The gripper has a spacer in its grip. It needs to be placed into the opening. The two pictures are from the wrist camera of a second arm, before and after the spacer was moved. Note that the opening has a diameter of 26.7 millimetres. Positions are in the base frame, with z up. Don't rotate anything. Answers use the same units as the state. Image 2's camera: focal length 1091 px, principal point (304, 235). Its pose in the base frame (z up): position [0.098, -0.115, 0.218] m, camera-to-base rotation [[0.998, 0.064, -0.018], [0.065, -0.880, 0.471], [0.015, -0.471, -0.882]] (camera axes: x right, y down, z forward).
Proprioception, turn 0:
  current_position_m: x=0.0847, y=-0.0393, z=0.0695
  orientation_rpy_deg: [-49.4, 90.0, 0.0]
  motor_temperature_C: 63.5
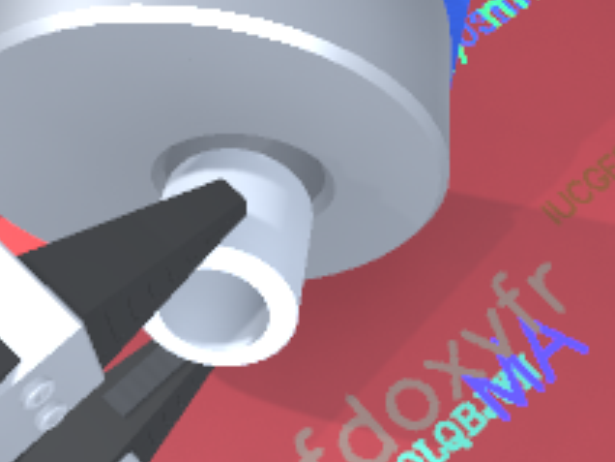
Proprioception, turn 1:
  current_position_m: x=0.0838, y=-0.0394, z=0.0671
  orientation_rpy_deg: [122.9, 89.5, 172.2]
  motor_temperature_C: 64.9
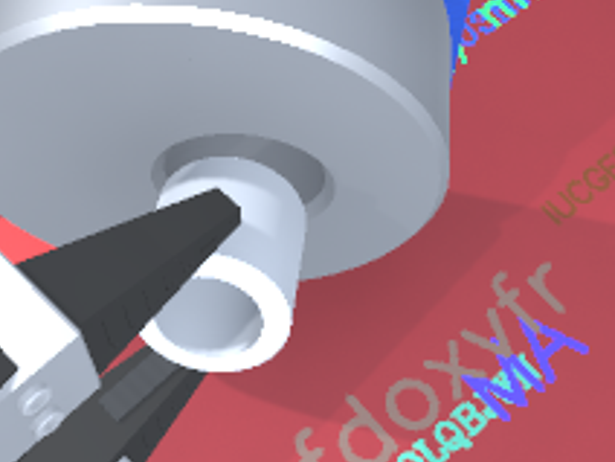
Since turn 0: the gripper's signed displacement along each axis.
x=-0.0009, y=-0.0001, z=-0.0024

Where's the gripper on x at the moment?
0.0838
